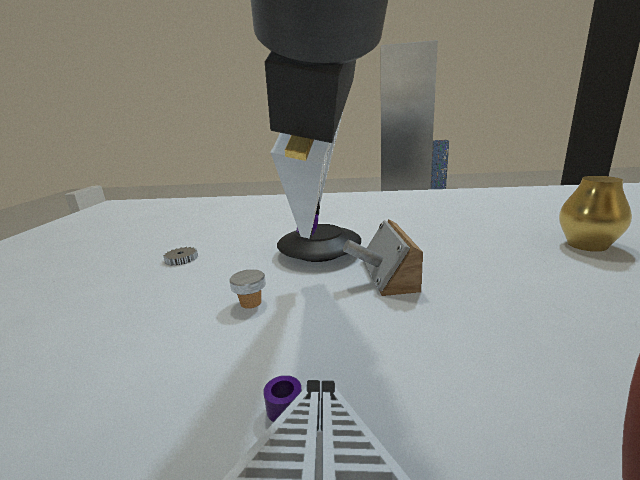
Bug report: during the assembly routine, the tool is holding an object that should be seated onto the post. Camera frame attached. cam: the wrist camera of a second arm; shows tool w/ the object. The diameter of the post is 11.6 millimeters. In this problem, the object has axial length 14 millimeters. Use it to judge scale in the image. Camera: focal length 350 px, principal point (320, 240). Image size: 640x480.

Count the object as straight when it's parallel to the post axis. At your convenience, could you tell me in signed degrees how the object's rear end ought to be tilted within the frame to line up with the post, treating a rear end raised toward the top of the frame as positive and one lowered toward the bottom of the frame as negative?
+9.4°
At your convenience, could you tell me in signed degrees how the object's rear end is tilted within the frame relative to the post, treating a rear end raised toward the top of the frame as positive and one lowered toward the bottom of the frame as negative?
-9.4°
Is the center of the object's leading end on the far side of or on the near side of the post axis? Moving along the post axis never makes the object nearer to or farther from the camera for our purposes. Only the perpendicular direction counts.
far side
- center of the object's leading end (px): (314, 225)
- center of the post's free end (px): (346, 245)
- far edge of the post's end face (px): (344, 244)
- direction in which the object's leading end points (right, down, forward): [0.93, 0.27, 0.24]
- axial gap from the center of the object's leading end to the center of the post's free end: 31.2 mm
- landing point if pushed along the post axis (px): (344, 239)
